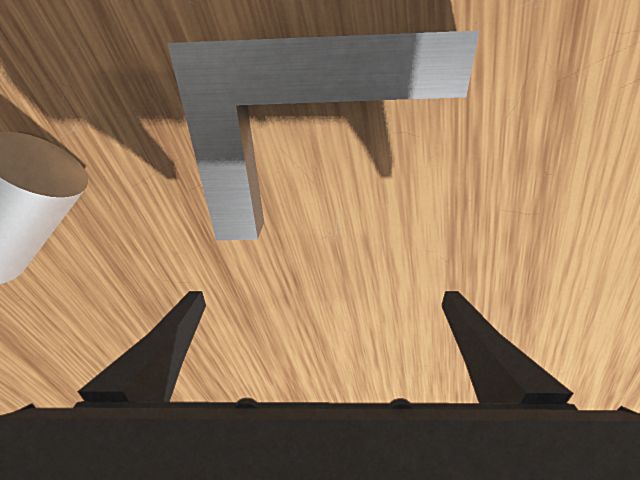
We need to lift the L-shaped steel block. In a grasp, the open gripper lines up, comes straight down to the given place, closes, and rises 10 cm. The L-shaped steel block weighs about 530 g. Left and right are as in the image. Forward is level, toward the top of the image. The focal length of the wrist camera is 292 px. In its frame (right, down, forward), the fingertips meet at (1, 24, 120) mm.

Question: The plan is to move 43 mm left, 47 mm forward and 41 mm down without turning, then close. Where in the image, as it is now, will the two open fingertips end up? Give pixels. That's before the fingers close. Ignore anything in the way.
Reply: (120, 158) and (337, 157)

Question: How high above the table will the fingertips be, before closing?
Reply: 11 mm

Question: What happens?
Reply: It's held firmly, and lifts cleanly.

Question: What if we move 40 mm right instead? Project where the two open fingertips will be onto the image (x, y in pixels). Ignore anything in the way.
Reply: (300, 298) and (540, 298)
